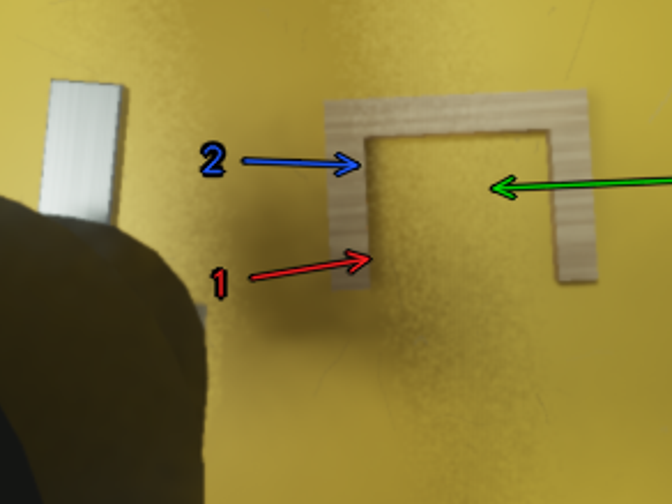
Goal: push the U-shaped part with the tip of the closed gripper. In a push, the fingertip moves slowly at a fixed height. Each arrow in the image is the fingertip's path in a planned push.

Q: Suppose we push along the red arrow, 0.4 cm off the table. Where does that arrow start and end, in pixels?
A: From (251, 277) to (367, 259)

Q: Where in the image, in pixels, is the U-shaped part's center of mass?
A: (457, 165)

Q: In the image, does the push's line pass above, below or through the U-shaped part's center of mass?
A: Below it

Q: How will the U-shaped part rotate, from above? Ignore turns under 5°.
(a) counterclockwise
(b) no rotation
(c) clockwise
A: a
